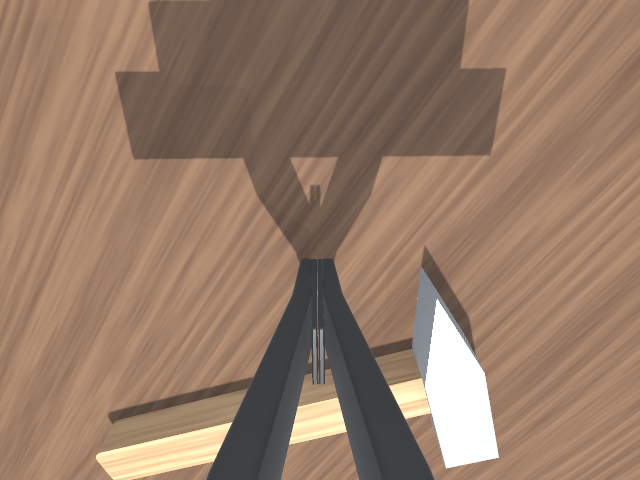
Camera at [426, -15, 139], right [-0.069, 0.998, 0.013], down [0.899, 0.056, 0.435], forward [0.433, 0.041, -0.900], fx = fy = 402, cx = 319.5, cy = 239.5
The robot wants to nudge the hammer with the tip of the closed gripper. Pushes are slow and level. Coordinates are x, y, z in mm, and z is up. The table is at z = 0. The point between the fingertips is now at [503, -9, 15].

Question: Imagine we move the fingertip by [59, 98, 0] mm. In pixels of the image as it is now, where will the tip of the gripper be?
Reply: [532, 410]

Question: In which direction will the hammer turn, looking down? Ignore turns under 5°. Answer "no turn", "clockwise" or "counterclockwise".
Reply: clockwise
